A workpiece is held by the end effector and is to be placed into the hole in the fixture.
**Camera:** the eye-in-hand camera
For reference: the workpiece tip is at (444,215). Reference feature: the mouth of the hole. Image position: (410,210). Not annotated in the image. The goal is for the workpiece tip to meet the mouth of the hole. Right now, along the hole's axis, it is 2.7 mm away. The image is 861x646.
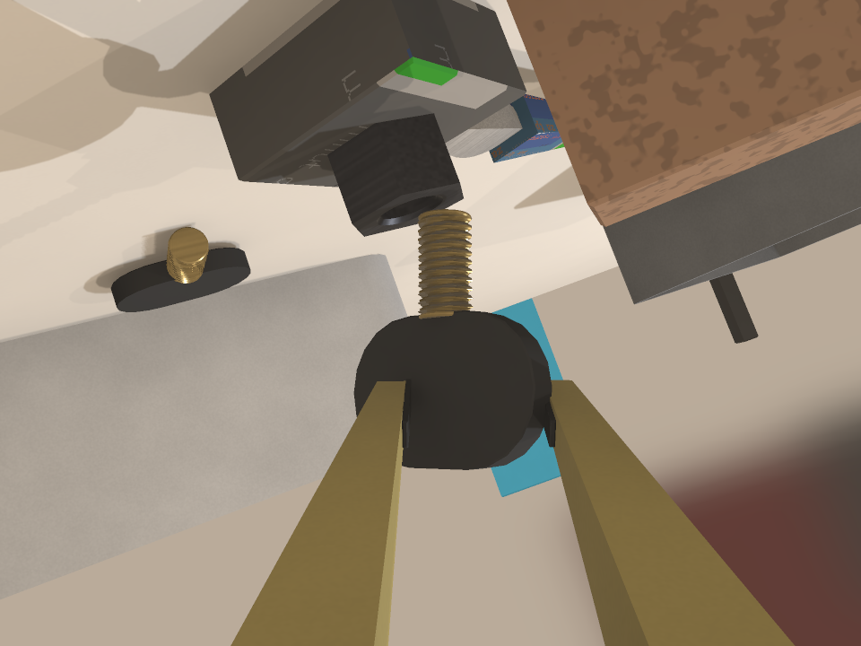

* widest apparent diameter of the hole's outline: 60 px
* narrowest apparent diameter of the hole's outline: 15 px
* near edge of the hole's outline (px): (406,203)
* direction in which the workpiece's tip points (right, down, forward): [-0.01, -0.99, 0.13]
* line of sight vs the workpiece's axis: 75°
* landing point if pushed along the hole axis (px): (439,201)
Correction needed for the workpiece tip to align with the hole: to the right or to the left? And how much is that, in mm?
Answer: left, 6 mm
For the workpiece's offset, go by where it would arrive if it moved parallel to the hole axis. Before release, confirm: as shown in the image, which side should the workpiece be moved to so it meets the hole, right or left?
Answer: Left
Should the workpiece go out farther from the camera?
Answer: No
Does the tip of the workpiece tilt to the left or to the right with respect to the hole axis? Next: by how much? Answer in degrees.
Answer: right, 19°
